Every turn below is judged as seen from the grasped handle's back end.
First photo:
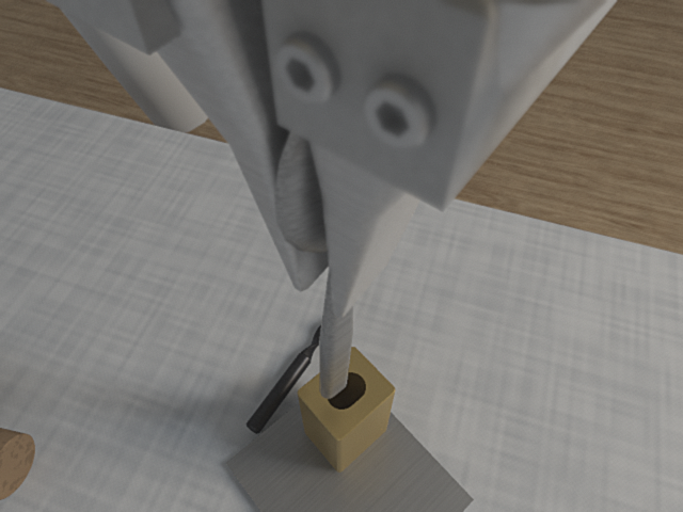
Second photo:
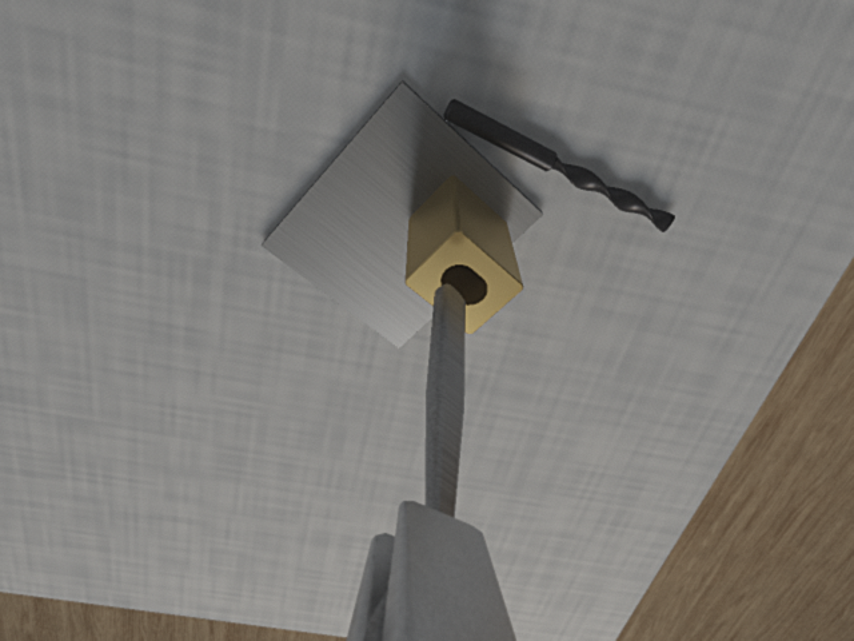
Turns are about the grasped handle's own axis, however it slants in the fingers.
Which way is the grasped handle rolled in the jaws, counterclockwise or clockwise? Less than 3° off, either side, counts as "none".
clockwise

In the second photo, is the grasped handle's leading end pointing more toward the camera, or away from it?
away
